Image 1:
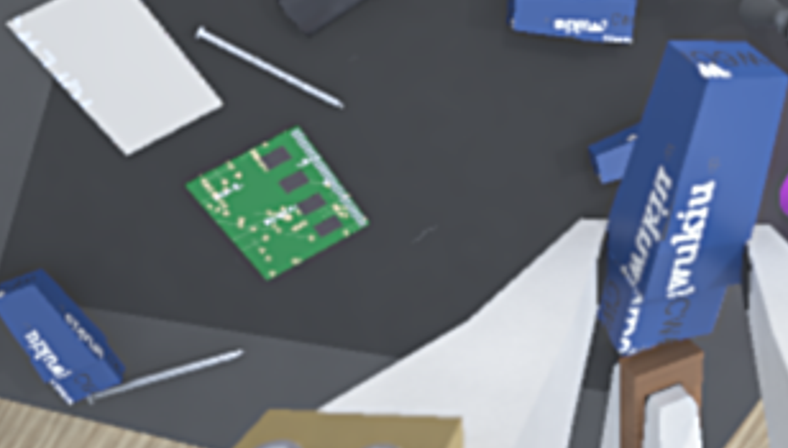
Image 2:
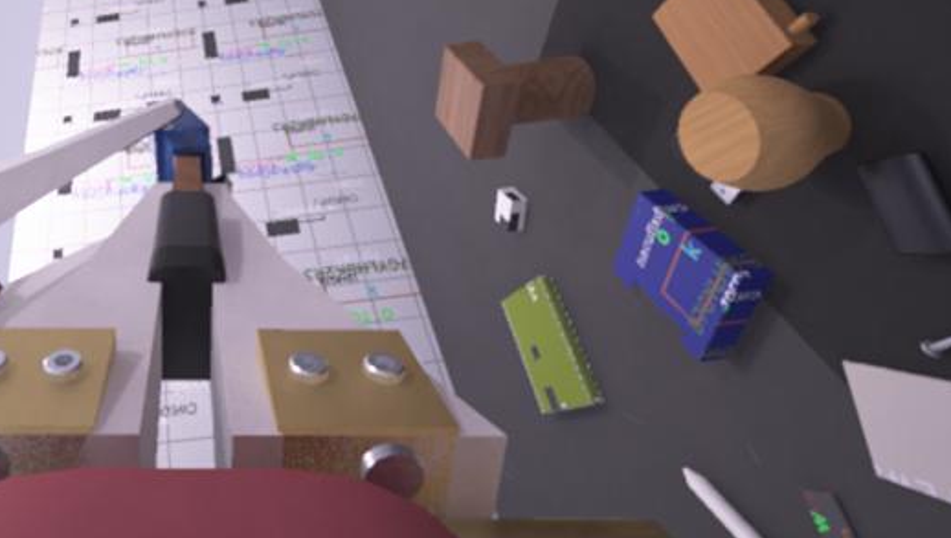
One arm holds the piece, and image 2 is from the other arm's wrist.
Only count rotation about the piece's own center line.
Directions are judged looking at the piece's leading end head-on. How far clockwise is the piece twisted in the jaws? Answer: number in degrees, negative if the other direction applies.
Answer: 30
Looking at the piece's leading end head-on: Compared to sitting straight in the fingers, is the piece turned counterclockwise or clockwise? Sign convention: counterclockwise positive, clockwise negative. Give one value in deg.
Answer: -30
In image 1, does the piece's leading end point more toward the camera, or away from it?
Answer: away
